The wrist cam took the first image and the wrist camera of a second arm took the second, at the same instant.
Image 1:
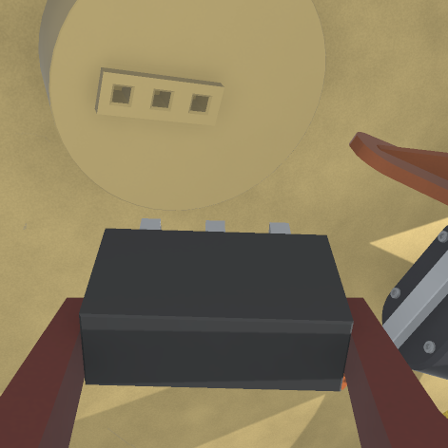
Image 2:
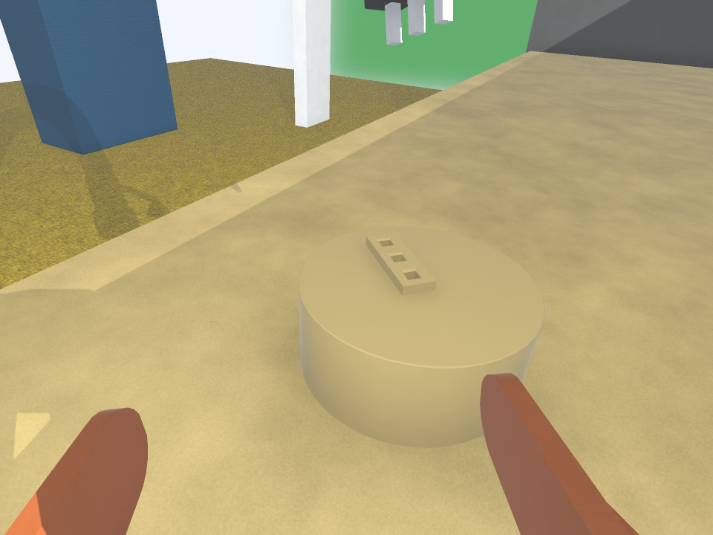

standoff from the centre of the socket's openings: 73.3 mm
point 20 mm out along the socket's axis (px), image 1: x=180, y=128

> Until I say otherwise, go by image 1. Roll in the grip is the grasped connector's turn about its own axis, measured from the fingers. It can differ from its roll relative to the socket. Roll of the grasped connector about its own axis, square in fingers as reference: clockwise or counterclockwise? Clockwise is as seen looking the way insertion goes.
clockwise

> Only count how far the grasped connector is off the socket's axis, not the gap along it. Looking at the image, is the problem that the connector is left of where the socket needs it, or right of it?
It's left of it.
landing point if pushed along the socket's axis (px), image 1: x=133, y=90
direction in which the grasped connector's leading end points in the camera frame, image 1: [0.00, -0.48, 0.88]

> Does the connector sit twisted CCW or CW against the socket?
It sits twisted 11° CCW.

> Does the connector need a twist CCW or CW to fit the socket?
It needs an 11° twist CW.

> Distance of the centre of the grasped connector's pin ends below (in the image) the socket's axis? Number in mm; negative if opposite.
-4.0
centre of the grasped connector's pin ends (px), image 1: x=215, y=228
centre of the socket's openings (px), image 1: x=162, y=100

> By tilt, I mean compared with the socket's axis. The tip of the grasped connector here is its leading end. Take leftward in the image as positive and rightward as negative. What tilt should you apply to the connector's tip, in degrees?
18°

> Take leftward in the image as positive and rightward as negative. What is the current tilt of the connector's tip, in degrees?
-18°
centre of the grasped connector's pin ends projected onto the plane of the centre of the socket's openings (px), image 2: x=394, y=245

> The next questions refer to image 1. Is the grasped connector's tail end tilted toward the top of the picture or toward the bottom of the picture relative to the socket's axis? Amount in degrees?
4 degrees up

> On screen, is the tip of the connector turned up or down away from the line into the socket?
down
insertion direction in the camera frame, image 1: [-0.32, -0.51, 0.80]
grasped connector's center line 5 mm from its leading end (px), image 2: x=416, y=15
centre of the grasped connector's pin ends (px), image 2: x=417, y=33
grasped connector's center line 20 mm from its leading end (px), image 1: x=215, y=292
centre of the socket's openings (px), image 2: x=398, y=256
